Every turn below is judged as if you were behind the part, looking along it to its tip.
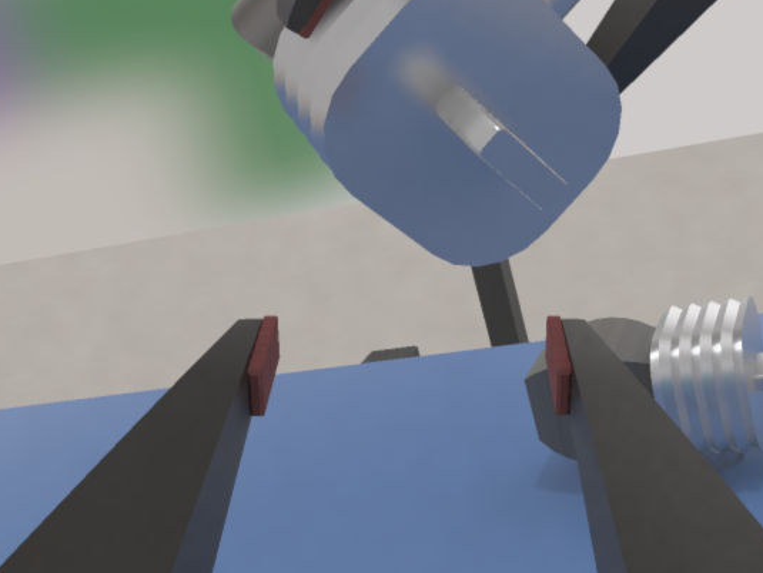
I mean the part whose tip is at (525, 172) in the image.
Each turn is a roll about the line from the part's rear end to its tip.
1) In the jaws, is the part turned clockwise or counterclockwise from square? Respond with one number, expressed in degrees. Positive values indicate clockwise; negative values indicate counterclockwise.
-11
